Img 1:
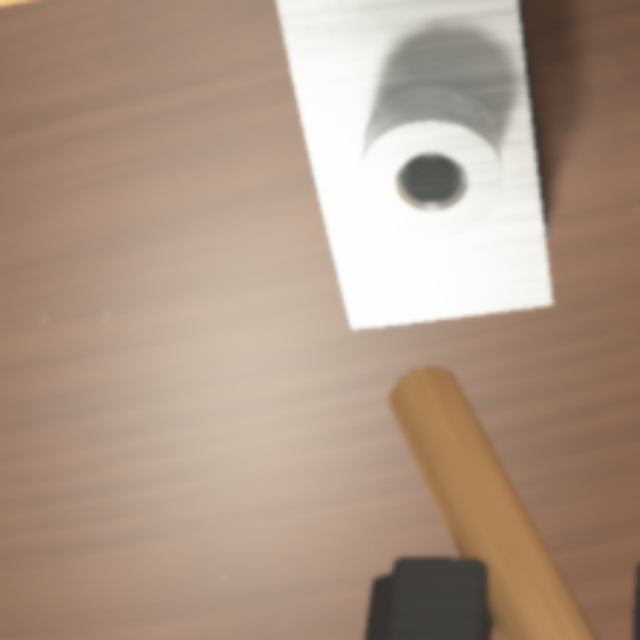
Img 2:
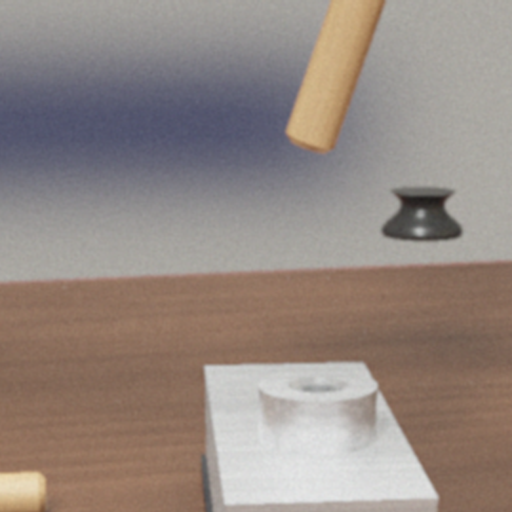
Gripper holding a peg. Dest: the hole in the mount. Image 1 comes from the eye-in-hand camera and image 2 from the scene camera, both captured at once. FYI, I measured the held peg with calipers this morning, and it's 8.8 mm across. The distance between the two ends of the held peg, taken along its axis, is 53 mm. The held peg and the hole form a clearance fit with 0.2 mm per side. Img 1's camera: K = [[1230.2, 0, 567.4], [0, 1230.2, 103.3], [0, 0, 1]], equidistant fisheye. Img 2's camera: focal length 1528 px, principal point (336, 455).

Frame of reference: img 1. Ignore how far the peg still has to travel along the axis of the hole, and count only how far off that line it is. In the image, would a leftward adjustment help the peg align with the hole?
No
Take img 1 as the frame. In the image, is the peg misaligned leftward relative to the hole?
Yes
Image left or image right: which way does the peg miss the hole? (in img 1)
Image left
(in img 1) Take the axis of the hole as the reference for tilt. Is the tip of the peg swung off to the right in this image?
No.
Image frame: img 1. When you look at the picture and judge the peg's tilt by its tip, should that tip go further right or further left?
The tip should go further right.
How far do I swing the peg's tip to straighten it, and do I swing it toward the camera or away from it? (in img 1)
3°, away from the camera
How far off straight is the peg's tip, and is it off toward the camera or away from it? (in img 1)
3°, toward the camera
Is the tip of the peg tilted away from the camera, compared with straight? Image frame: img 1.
No
